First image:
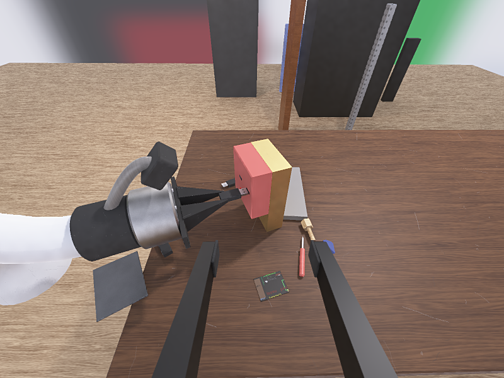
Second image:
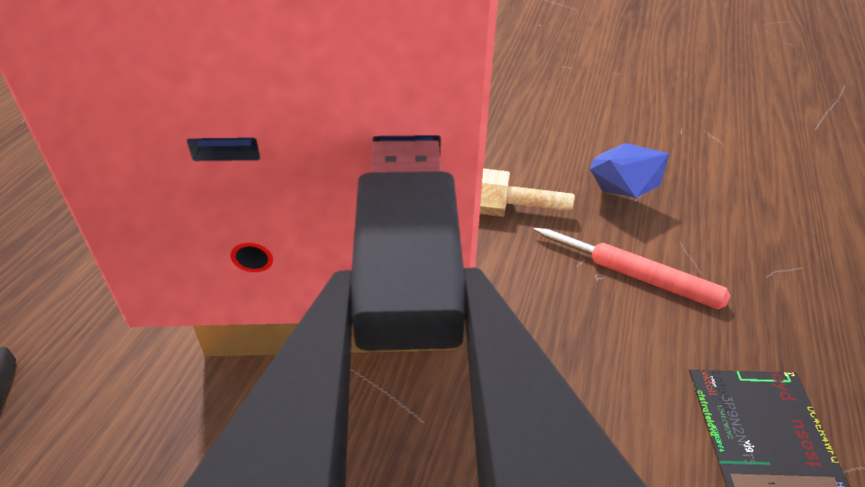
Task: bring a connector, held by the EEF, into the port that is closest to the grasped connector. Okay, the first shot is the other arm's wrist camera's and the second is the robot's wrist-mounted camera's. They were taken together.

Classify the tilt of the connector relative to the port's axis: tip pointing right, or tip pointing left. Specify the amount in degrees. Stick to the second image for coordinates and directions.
0 degrees
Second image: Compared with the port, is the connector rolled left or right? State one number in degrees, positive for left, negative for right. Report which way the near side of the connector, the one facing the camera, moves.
0
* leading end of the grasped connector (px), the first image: (247, 191)
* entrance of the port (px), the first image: (247, 190)
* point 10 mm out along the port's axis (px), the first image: (241, 192)
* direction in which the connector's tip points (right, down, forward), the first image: [0.93, -0.25, 0.27]
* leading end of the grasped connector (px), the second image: (405, 150)
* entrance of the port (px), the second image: (407, 147)
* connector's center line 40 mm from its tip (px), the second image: (408, 318)
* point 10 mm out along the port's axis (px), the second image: (407, 180)
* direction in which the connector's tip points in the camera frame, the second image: [-0.04, -0.69, 0.73]
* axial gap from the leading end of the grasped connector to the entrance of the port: 1.2 mm
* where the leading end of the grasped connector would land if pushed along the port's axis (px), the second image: (405, 146)
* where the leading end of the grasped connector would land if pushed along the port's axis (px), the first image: (247, 190)
